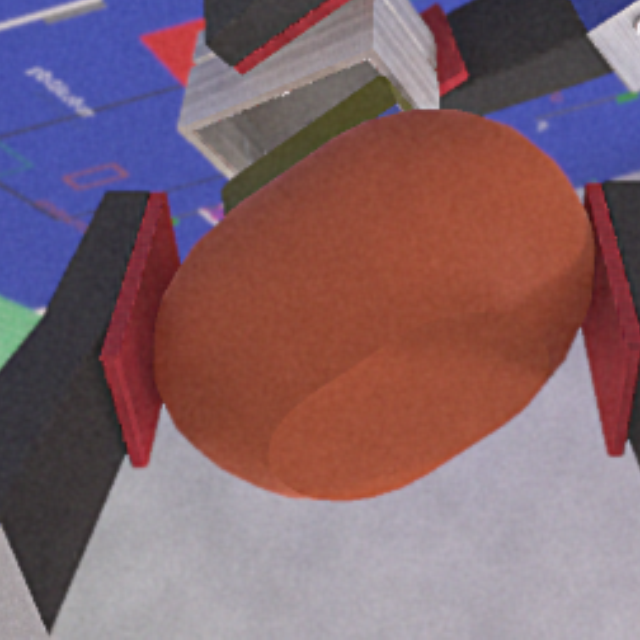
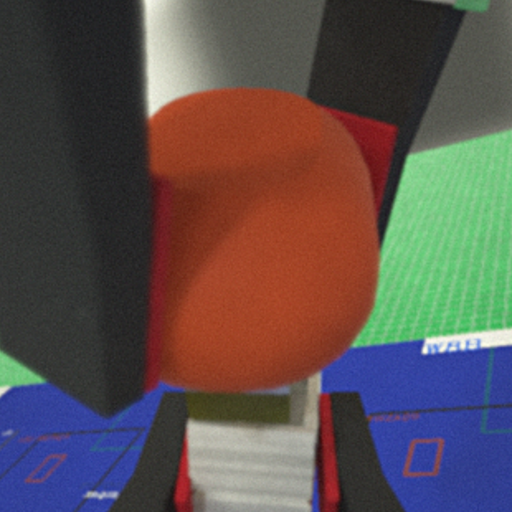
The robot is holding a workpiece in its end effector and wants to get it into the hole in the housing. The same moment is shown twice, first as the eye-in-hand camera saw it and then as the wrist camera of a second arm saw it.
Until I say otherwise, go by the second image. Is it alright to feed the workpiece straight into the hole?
Not yet. Swing the workpiece's rear end 2.6° right and 16.3° away from the camera, pivoting on its tip. Turn it 2.9° clockwise, as seen from its rear end. Shift the workpiece 2.9 mm right and 2.2 mm away from the camera. Then push it straight in.
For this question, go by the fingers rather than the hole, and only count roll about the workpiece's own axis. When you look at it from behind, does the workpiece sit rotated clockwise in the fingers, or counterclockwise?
counterclockwise
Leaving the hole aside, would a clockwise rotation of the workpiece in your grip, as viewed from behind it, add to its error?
No
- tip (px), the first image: [331, 158]
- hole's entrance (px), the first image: [310, 132]
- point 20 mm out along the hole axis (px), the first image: [301, 240]
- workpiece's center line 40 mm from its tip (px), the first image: [401, 376]
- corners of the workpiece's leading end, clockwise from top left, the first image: [224, 182], [379, 74], [434, 134], [287, 235]
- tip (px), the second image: [248, 362]
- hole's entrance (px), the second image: [263, 377]
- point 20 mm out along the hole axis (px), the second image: [264, 278]
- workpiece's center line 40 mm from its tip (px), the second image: [234, 163]
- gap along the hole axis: 4.3 mm
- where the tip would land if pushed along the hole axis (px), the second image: [248, 382]
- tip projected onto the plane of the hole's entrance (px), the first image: [332, 137]
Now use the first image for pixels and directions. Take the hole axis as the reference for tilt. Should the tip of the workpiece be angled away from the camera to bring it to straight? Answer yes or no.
no
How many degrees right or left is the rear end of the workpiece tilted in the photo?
13.8° right.
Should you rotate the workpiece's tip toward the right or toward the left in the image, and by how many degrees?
Toward the right, 13.8°
